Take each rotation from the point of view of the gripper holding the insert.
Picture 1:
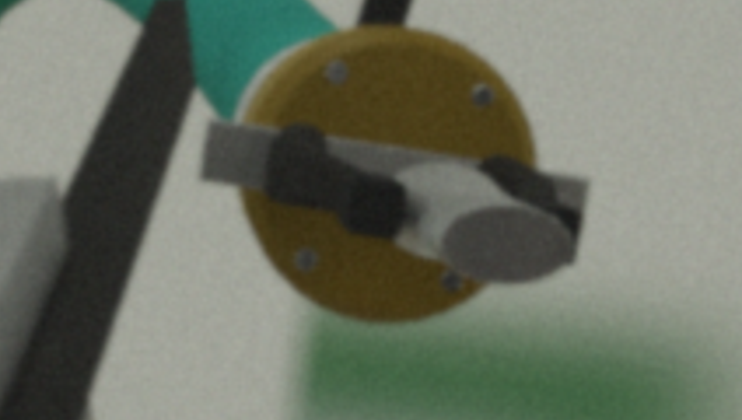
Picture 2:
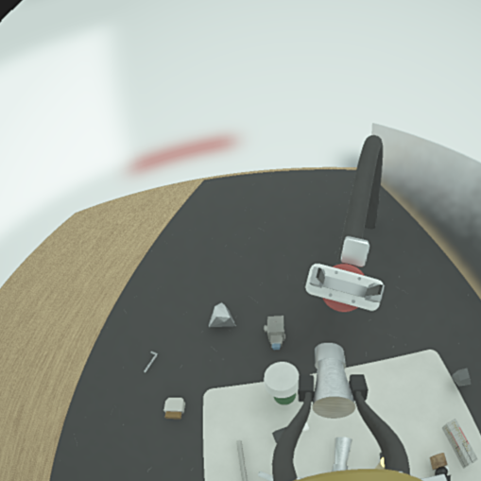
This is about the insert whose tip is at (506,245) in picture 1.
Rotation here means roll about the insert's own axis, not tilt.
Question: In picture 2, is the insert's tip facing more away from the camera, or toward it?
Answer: away
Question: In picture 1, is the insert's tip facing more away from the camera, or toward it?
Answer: toward
